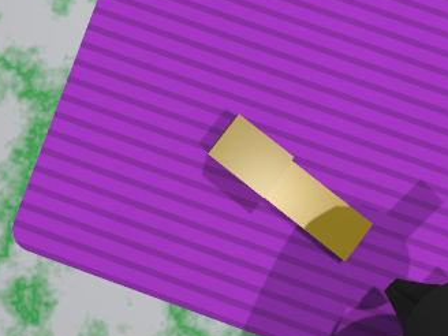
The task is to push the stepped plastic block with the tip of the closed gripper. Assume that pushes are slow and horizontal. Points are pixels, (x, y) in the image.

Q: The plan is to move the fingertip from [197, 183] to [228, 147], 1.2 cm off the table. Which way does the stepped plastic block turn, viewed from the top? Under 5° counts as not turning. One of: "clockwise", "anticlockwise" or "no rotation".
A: clockwise
